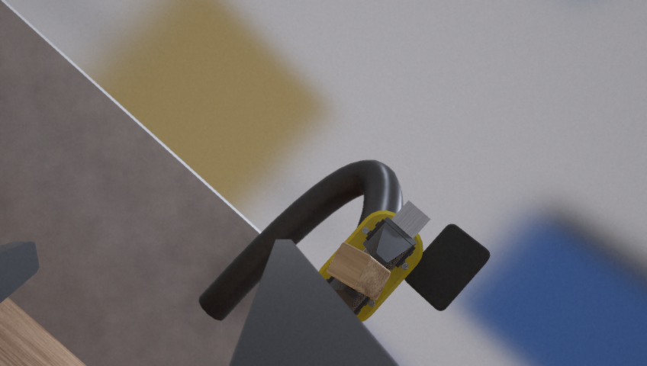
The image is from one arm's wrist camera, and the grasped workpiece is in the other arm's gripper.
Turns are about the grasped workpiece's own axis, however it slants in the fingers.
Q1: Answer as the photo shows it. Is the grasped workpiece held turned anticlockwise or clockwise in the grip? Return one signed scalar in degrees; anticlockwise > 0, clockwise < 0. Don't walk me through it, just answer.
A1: 15
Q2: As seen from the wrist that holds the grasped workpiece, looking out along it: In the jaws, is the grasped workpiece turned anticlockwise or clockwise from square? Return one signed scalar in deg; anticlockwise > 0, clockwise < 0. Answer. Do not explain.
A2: -15
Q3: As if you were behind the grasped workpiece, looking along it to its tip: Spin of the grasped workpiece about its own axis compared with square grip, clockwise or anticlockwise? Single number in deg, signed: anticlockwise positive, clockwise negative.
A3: -15
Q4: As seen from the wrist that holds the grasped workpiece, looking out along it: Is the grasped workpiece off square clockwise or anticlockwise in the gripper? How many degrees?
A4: clockwise, 15°
